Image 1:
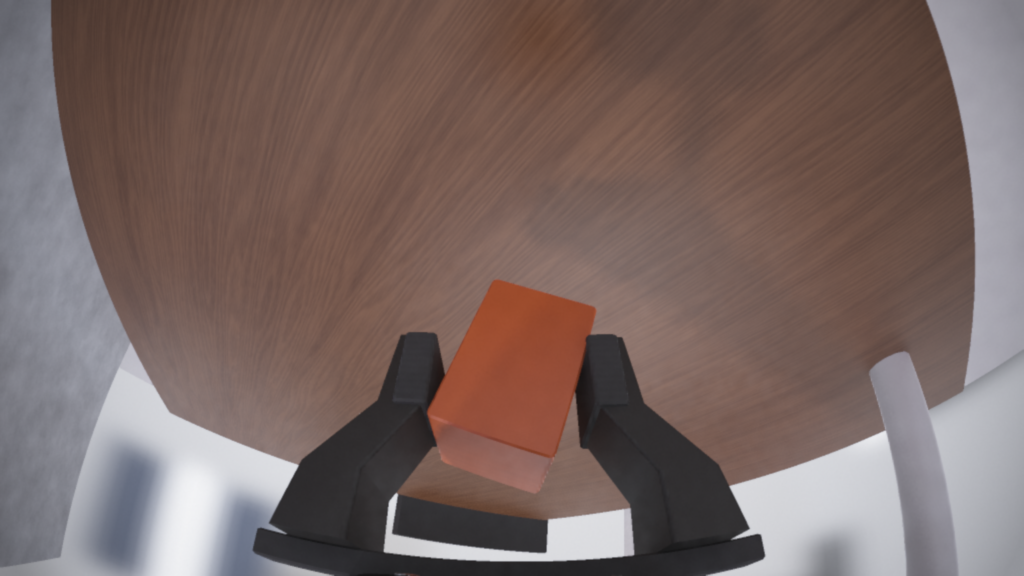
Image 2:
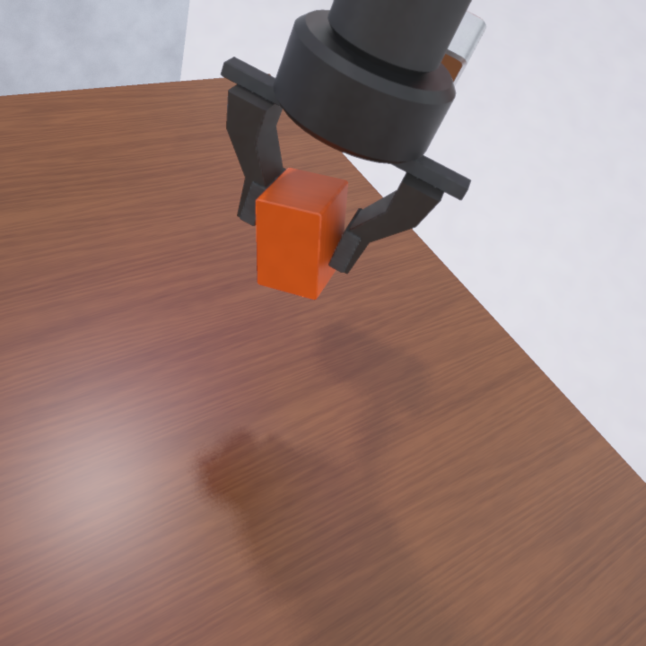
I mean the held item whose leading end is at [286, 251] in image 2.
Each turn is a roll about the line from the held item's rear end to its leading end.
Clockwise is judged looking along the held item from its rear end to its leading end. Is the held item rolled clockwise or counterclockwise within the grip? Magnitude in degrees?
18° clockwise
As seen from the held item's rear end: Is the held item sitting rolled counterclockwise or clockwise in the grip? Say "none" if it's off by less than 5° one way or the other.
clockwise
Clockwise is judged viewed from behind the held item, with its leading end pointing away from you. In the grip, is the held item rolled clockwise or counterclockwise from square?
clockwise
